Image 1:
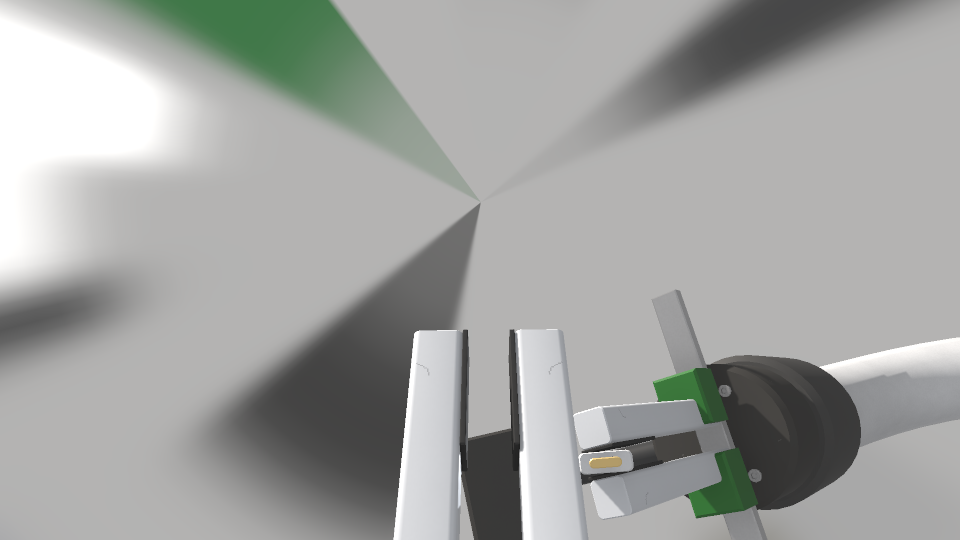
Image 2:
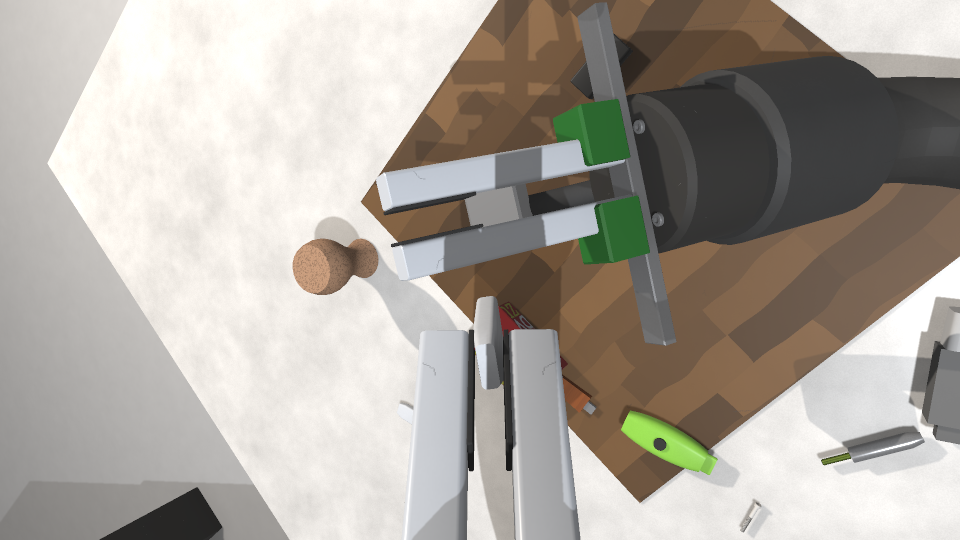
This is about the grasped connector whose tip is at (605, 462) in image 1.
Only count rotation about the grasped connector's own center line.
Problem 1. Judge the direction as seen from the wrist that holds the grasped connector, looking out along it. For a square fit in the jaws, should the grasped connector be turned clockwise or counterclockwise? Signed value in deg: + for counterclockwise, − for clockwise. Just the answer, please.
-8
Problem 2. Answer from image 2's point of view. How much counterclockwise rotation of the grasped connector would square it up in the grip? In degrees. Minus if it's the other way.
-8
